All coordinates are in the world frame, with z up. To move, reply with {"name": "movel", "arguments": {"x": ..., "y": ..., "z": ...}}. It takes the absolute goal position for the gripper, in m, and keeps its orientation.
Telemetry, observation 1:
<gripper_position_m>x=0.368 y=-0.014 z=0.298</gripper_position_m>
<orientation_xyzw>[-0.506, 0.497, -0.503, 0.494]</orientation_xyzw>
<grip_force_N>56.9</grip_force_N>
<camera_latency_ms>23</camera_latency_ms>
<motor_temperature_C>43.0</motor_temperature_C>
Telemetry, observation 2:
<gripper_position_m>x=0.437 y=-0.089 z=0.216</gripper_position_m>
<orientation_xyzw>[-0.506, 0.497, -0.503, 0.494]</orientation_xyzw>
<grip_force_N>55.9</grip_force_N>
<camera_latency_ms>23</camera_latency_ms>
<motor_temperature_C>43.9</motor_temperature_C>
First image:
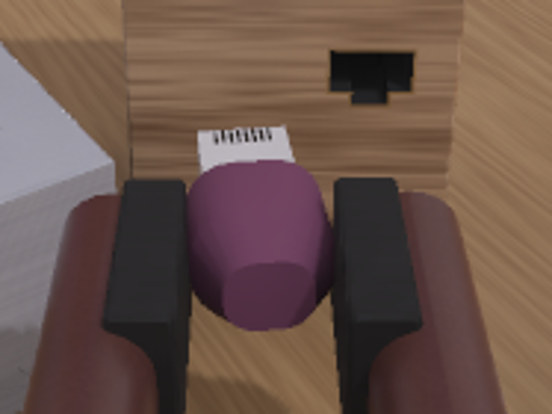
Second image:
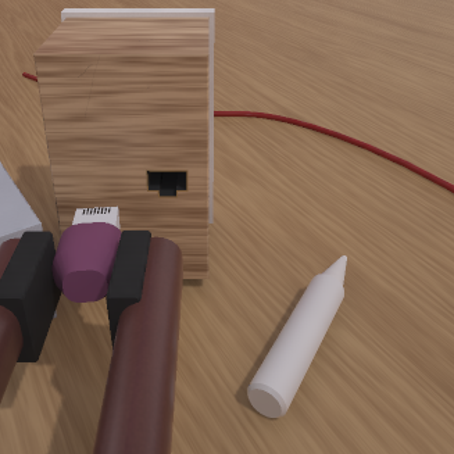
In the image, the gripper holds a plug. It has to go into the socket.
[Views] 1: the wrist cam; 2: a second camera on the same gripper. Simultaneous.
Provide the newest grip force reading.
55.9 N
